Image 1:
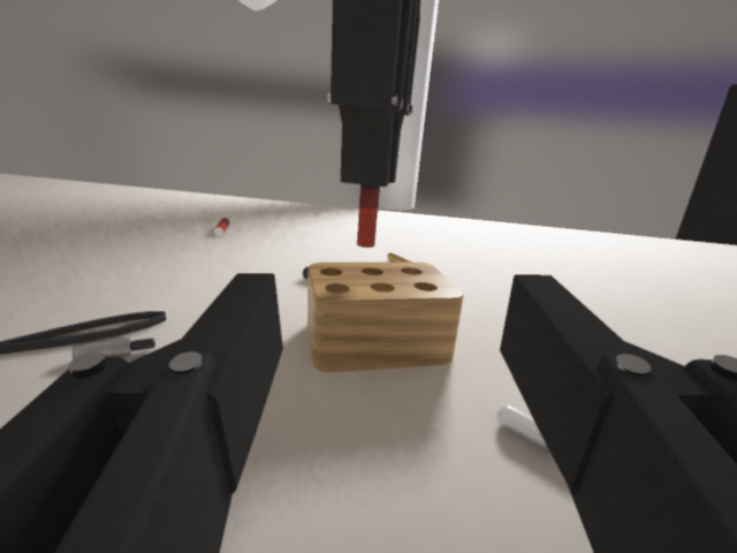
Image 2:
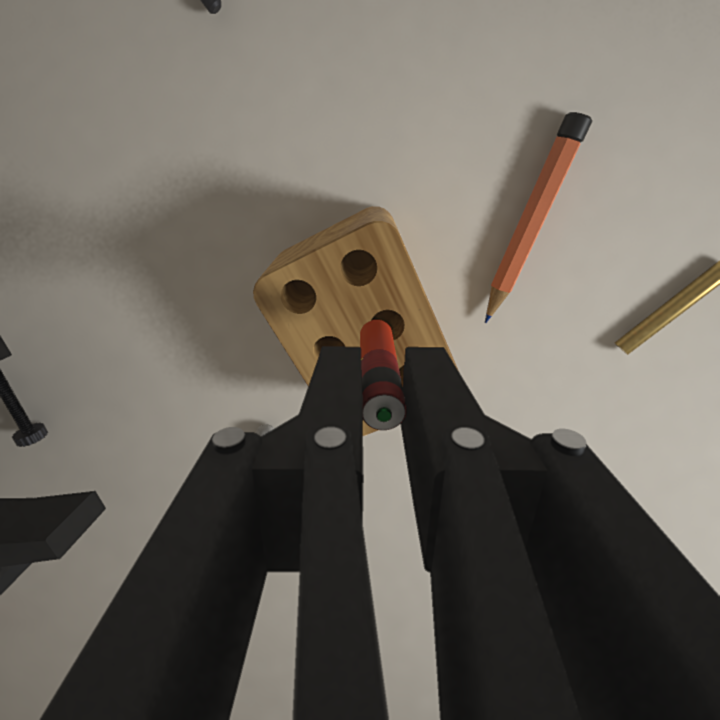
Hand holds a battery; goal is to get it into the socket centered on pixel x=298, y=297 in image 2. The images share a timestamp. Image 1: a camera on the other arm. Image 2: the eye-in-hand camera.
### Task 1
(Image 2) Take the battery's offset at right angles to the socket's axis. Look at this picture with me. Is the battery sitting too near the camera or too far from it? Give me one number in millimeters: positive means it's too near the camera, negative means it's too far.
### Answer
-1.8 mm

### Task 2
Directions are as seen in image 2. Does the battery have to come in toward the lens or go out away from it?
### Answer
in

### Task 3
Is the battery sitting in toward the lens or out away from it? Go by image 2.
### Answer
out

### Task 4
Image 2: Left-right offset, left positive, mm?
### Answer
-28.1 mm

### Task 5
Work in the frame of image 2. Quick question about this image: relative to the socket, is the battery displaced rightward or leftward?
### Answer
It's displaced rightward.

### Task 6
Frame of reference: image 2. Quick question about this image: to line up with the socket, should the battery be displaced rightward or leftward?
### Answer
It should be displaced leftward.
